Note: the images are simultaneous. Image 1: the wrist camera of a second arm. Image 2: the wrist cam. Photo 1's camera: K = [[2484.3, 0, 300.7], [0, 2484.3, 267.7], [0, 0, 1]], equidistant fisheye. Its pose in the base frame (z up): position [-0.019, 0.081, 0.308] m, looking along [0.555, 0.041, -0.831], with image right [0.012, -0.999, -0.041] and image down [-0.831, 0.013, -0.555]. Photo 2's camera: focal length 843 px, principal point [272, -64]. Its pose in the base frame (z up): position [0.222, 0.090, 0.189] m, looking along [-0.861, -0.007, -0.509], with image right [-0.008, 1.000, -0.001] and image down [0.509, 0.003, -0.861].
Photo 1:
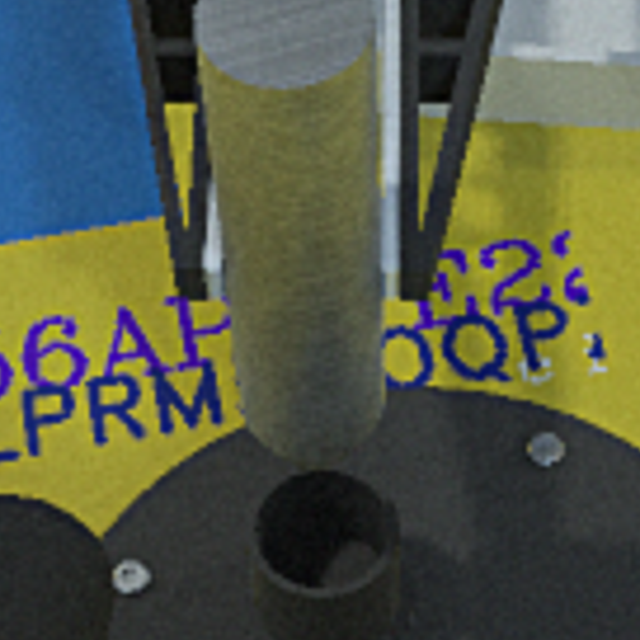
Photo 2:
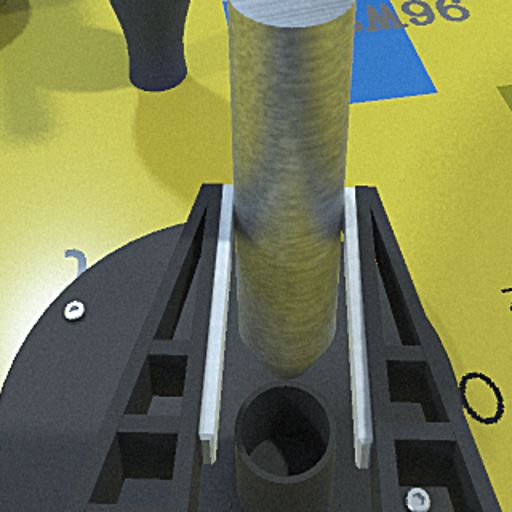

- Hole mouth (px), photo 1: [322, 528]
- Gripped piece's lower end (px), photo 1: [315, 438]
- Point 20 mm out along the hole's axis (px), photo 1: [316, 452]
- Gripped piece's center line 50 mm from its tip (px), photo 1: [298, 200]
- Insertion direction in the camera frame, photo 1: [0.04, 0.56, 0.83]
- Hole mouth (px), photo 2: [285, 429]
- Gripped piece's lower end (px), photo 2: [286, 355]
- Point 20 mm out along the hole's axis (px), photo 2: [286, 367]
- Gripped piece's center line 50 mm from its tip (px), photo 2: [289, 153]
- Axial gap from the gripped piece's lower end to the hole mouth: 23.4 mm
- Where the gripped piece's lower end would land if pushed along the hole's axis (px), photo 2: [285, 428]
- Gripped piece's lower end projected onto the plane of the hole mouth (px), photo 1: [322, 528]

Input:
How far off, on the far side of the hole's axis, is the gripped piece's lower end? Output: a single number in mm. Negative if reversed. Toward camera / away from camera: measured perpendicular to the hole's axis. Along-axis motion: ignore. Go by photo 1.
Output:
0.0
